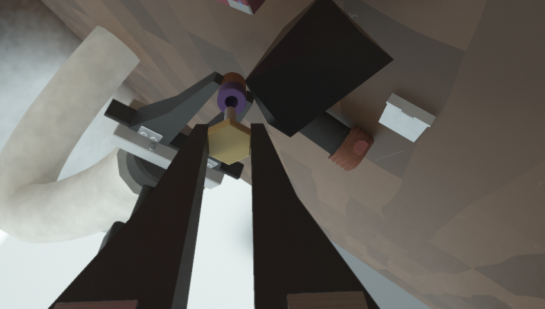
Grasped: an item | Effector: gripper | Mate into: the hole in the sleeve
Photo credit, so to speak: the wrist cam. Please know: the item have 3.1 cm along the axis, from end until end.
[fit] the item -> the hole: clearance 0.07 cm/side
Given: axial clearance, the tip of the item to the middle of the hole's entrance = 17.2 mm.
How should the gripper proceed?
Shift the item 3 mm away from the viewer. Then slide it straight in.
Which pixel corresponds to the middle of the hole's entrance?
[231, 102]
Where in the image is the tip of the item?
[230, 111]
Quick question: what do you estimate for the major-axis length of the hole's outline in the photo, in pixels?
13
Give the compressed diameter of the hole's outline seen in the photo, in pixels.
12
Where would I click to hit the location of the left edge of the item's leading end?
[224, 111]
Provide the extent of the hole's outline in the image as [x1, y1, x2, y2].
[225, 96, 238, 108]
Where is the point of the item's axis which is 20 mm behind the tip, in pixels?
[229, 132]
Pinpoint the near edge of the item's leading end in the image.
[230, 106]
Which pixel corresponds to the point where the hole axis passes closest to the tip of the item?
[230, 117]
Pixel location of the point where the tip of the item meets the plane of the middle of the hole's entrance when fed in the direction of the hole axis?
[231, 96]
